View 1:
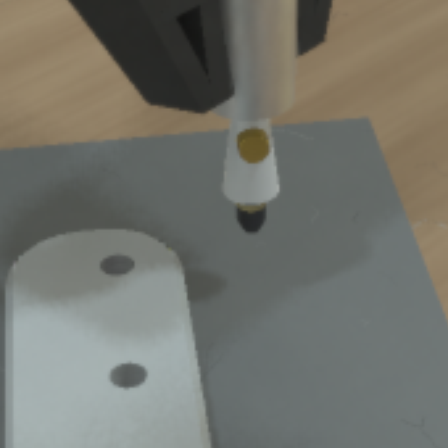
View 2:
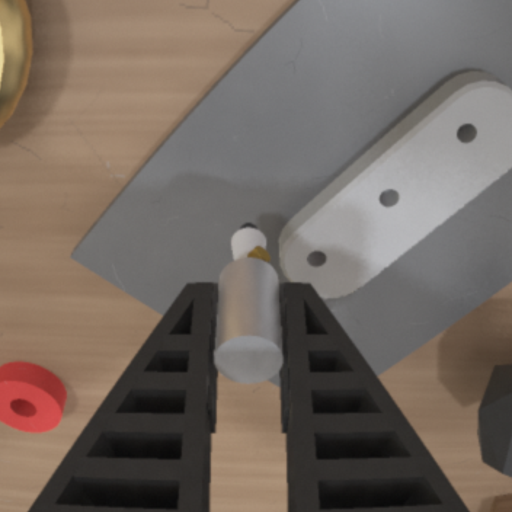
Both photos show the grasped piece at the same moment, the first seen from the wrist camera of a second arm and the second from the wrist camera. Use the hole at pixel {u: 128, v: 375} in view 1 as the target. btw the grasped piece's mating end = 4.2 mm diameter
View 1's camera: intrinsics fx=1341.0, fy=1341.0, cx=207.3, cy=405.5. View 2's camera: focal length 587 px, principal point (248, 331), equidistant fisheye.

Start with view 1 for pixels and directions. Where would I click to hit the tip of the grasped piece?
(251, 228)
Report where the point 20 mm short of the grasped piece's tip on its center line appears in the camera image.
(249, 100)
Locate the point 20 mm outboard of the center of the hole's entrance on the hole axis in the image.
(115, 244)
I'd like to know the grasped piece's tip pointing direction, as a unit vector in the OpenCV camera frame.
[0.03, 0.74, 0.68]
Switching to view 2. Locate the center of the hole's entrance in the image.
(389, 198)
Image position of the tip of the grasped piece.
(248, 226)
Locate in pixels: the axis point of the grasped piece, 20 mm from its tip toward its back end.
(248, 280)
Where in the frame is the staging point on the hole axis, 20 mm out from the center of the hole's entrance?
(408, 248)
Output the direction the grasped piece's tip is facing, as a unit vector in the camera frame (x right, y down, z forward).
[0.00, -0.68, 0.73]
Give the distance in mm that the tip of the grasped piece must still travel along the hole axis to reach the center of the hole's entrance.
1.7 mm
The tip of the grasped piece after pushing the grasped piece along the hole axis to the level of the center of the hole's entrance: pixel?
(248, 222)
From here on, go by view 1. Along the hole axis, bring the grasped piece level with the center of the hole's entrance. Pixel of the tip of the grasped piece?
(251, 238)
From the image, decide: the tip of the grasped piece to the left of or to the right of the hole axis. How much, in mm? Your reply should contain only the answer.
17.2 mm right
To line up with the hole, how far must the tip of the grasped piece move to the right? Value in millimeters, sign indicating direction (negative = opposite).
-17.2
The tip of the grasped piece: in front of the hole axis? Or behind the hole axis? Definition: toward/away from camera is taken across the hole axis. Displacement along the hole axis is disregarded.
behind
